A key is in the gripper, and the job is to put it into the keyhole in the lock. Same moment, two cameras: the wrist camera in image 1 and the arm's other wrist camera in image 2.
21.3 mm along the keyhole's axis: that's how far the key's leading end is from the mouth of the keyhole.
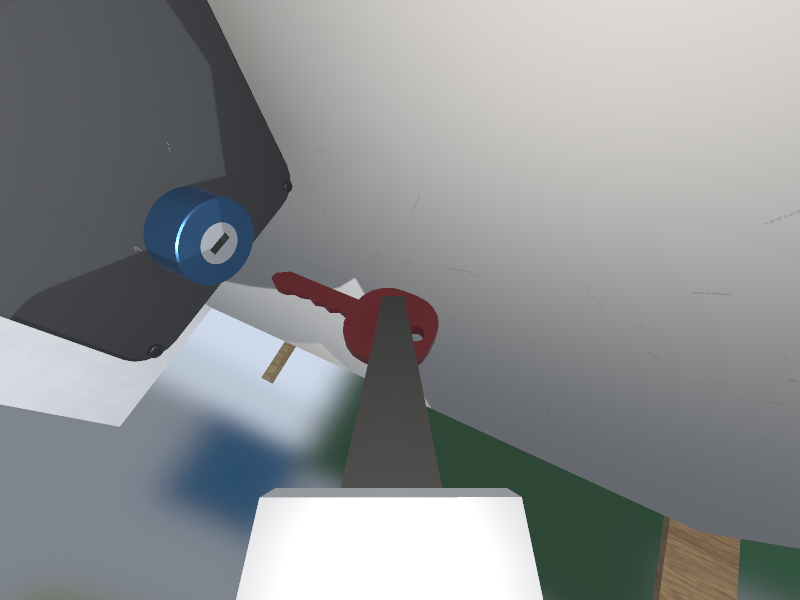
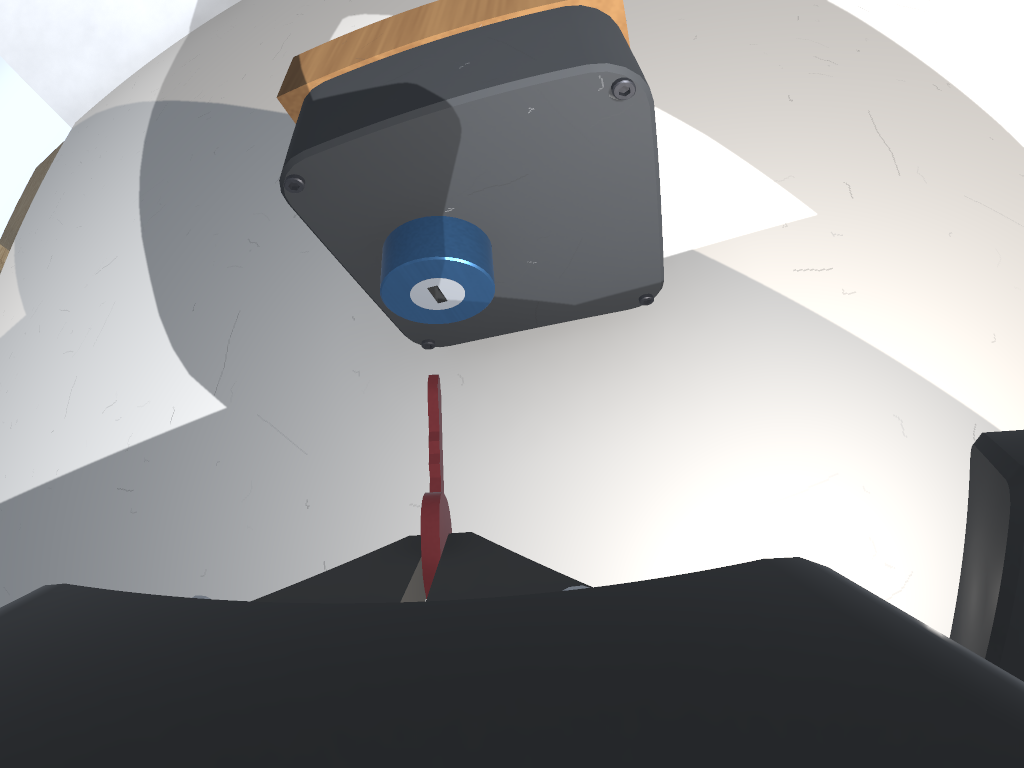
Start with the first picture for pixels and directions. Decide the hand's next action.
Turn the key 15° counterclockwise, as seen from its rear end. Move the key 2.8 mm up in the image and 1.0 mm away from the camera. Then slide it straight in.
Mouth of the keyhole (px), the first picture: (219, 243)
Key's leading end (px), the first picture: (274, 277)
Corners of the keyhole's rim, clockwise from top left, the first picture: (224, 232), (229, 237), (215, 255), (209, 250)
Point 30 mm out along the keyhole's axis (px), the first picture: (308, 280)
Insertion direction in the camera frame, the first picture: [-0.89, -0.36, 0.27]
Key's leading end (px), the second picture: (434, 376)
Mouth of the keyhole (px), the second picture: (437, 294)
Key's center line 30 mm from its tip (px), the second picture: (438, 531)
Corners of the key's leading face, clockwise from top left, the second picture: (428, 374), (438, 374), (439, 378), (429, 379)
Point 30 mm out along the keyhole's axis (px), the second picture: (440, 423)
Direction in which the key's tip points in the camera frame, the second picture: [-0.07, -0.91, 0.42]
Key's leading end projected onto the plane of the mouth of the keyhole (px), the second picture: (433, 287)
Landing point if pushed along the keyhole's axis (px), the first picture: (212, 251)
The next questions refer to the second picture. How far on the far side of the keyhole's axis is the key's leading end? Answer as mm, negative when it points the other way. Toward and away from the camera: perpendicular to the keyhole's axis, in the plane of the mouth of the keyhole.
-2.8
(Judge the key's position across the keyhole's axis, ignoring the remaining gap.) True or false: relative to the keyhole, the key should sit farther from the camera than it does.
True
